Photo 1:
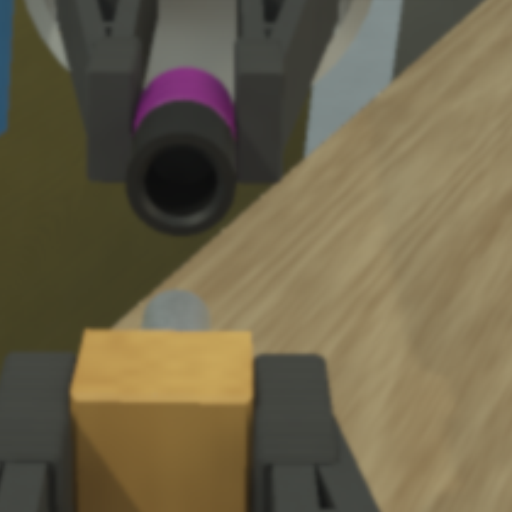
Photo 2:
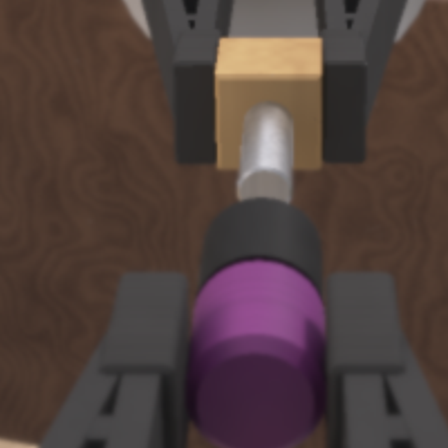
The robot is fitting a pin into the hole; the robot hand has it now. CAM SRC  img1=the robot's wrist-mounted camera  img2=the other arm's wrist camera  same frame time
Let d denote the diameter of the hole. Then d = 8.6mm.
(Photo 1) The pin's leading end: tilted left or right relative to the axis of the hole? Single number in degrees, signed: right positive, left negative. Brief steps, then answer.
Leading end at (176, 320)
30 mm back along its center line: (163, 456)
If it were straight, that would be at (166, 473)
The difference has a component of 4.4 px left
At about 12.02 px/mm, that's 4.4 / 12.02 = 0.4 mm
Its rear end leans asin(0.4 / 30) = 1° that way, so its leading end points right
=> 1
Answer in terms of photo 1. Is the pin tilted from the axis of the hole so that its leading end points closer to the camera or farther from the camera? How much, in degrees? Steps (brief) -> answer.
Leading end at (176, 320)
30 mm back along its center line: (163, 456)
If it were straight, that would be at (166, 473)
The difference has a component of 15.8 px closer to the camera
At about 10.6 px/mm, that's 15.8 / 10.6 = 1.5 mm
Its rear end leans asin(1.5 / 30) = 3° that way, so its leading end points farther from the camera
=> 3 degrees farther
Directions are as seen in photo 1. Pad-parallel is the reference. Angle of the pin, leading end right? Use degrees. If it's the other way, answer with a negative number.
1
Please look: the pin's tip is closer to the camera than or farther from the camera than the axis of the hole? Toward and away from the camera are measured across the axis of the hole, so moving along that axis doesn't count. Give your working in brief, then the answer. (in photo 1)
Photo 1: leading end at (176, 320), hole at (180, 185)
Photo 2: leading end at (264, 192), hole at (262, 251)
Let g be the gap along the axis, d the offset away from photo 1's camera, and s the offset to the right in photo 1
s ≈ 0.6 mm
In photo 1 it looks 13.7 mm out along the axis: 0.34 g + 0.94 d = 13.7
In photo 2 it looks 7.3 mm out along the axis: 0.47 g - 0.88 d - 0.1 s = 7.3
Solving: g = 25.6 mm, d = 5.3 mm
=> farther
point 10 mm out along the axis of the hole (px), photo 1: (178, 216)
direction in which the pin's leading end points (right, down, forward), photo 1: [0.02, -0.27, 0.96]
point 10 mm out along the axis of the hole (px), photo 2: (264, 210)
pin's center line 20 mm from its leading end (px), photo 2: (268, 123)
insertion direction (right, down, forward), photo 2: [0.00, 0.36, -0.93]
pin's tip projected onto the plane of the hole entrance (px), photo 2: (260, 294)
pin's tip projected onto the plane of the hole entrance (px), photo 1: (183, 226)
